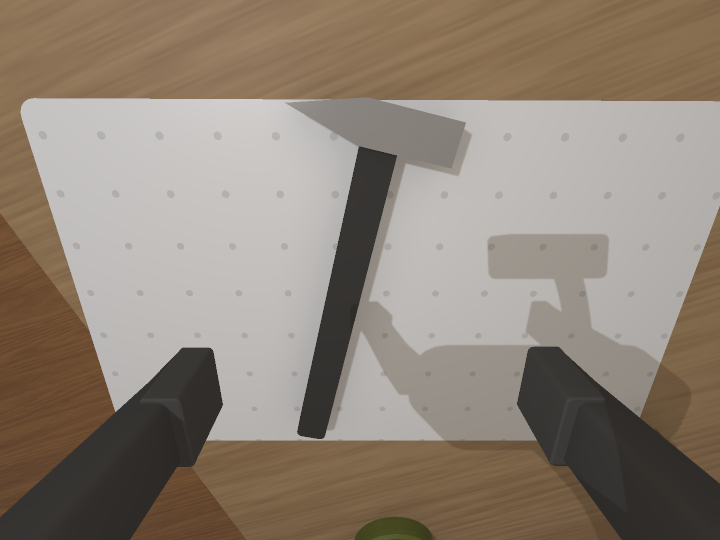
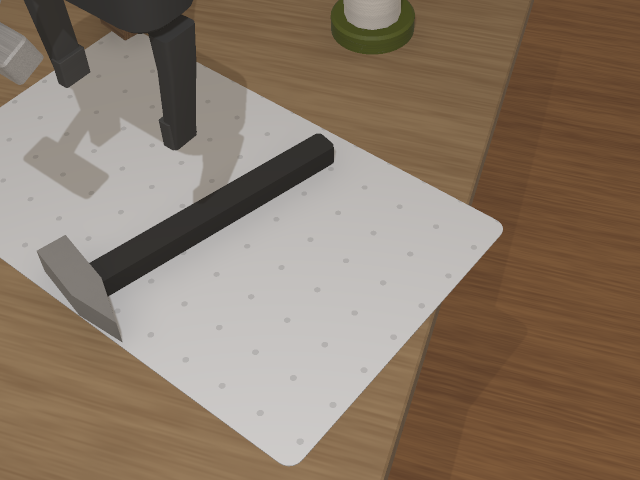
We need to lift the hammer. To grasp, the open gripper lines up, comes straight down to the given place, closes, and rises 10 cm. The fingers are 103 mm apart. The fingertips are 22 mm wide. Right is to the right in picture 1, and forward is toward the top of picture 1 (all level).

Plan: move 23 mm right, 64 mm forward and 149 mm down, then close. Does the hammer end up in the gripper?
Yes
